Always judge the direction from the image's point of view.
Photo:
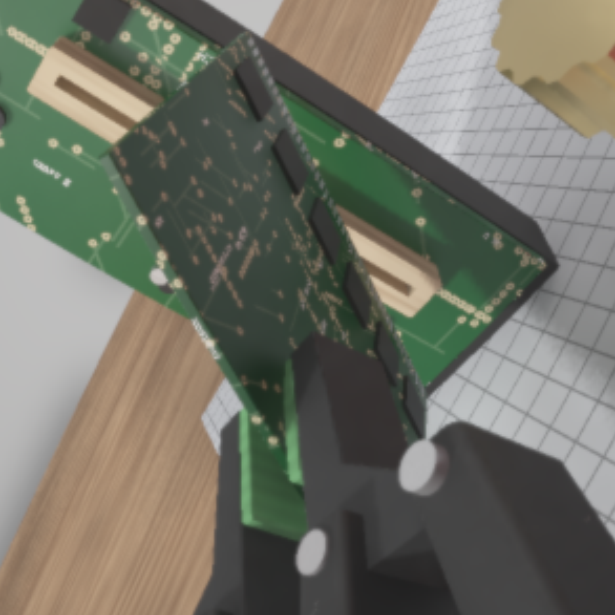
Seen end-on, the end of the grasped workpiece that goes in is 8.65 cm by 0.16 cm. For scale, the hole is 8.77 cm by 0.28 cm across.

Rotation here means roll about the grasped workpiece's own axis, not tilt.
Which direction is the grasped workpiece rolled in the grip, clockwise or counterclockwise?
Clockwise
